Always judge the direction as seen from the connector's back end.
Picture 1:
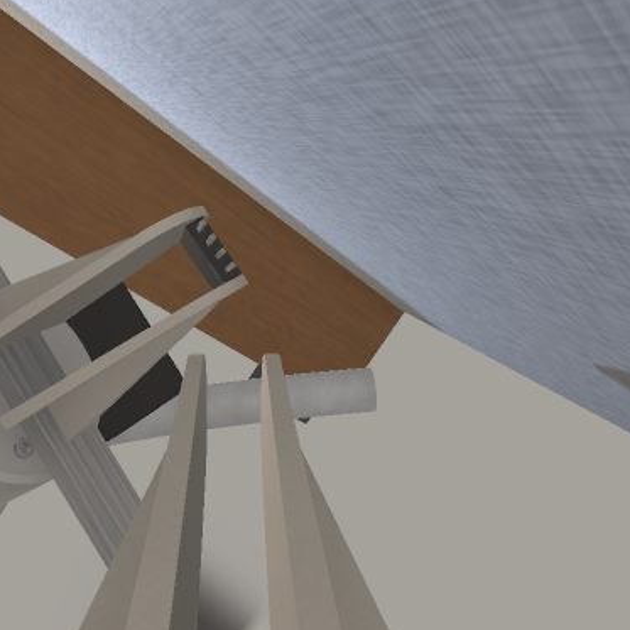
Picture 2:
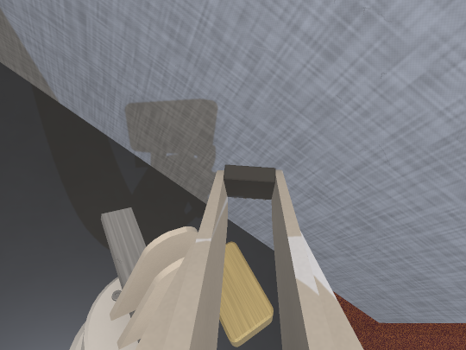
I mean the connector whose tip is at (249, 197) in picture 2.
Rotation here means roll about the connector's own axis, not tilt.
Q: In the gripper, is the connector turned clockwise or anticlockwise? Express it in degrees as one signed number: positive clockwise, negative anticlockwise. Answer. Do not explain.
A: +4
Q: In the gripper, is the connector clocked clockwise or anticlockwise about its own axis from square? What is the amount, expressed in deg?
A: 4° clockwise
